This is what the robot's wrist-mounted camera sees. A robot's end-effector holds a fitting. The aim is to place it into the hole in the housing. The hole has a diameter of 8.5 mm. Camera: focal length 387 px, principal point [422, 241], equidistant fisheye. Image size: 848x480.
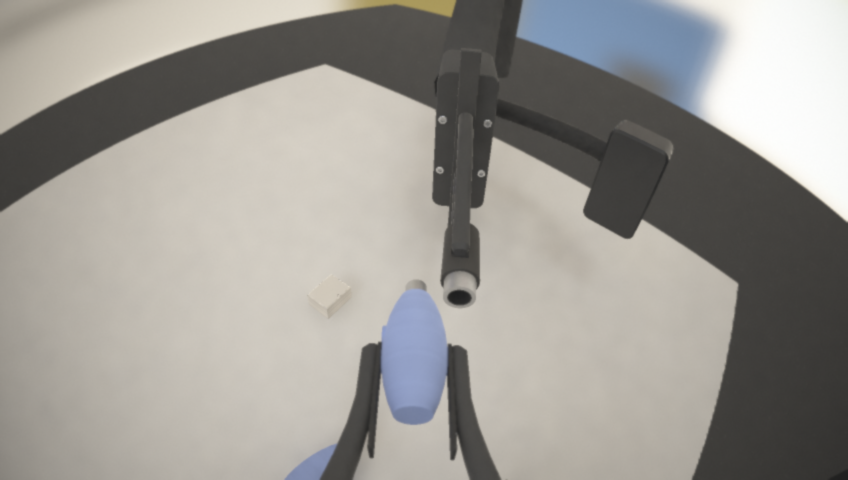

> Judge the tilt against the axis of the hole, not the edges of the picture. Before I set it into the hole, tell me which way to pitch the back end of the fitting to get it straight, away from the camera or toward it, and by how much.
Away from the camera by 6°

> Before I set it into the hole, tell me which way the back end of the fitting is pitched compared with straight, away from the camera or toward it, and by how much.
Toward the camera by 6°

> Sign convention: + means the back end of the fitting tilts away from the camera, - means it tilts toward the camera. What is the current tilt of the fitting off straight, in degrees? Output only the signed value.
-6

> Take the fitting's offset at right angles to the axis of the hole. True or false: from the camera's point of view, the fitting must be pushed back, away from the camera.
True

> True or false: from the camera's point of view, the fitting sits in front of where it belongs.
True

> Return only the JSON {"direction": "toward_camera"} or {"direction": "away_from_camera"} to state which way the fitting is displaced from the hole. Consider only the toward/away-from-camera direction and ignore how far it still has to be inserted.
{"direction": "toward_camera"}

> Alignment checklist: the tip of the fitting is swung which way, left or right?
left

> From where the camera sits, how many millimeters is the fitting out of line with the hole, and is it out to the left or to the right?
15.6 mm, to the left

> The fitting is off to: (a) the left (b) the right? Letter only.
a

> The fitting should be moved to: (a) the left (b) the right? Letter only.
b
